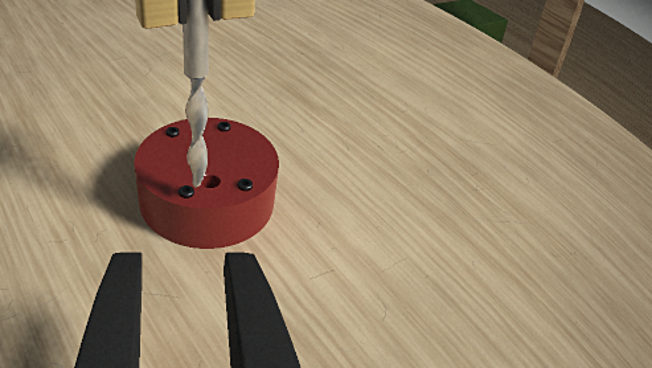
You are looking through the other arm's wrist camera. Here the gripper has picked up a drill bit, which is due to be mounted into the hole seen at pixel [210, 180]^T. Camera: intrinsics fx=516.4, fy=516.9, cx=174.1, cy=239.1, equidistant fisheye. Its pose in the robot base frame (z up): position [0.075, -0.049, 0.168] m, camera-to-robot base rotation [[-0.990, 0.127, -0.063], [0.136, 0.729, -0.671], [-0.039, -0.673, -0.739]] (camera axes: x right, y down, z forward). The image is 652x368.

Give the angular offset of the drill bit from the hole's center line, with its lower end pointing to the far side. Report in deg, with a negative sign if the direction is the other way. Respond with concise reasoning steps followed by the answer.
Lower end at [197, 180]
50 mm back along its center line: [195, 63]
If it were straight, that would be at [195, 67]
The difference has a component of 3.5 px to the far side
At about 1.42 px/mm, that's 3.5 / 1.42 = 2.5 mm
Its top leans asin(2.5 / 50) = 3° that way, so its lower end points to the near side
Final answer: -3

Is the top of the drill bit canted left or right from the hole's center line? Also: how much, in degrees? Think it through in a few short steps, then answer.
Lower end at [197, 180]
50 mm back along its center line: [195, 63]
If it were straight, that would be at [195, 67]
The difference has a component of 0.3 px right
At about 3.03 px/mm, that's 0.3 / 3.03 = 0.1 mm
Its top leans asin(0.1 / 50) = 0° that way
Final answer: 0°

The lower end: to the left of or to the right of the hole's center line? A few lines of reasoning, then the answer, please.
Lower end at [197, 180], hole at [210, 180]
Gap along the axis ≈ 11.2 mm
Pushed straight in, it lands at [197, 201]
Its miss has a component of 12.4 px left
Scale that way ≈ 2.42 px/mm
Offset = 12.4 / 2.42 = 5.1 mm
Final answer: Left

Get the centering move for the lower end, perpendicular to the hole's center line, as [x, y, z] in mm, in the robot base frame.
[-7.3, -11.7, 0.0]

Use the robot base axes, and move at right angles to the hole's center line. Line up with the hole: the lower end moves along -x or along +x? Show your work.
Move right ≈ 5.1 mm, along [-0.98, 0.18, 0.00]
Move to the far side ≈ 12.8 mm, along [-0.18, -0.98, 0.00]
x: 5.1 × -0.98 + 12.8 × -0.18 = -7.3 mm
Final answer: -x

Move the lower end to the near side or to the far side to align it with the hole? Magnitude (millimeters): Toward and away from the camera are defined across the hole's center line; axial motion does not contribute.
Far side, 12.8 mm

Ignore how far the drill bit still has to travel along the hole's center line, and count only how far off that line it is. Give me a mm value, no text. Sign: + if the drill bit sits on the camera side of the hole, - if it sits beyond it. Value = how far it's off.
12.8

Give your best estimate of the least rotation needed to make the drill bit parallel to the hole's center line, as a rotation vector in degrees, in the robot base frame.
[-3, 1, 0]

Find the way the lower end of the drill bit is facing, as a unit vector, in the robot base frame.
[0.01, 0.05, -1.00]
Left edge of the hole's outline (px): [200, 180]
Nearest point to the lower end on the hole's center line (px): [210, 160]
